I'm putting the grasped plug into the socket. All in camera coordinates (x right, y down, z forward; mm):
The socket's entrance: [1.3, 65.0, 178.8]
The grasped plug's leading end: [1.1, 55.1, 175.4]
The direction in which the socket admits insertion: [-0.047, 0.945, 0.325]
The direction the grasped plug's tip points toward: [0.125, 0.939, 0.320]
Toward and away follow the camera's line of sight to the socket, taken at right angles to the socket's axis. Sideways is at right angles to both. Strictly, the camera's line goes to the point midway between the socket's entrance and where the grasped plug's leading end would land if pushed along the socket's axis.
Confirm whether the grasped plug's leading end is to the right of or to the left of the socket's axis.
left

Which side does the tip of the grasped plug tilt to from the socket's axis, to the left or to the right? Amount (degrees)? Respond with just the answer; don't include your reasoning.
10° right

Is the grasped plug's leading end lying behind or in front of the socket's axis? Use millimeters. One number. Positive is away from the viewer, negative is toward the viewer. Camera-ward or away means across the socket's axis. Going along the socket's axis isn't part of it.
0.0
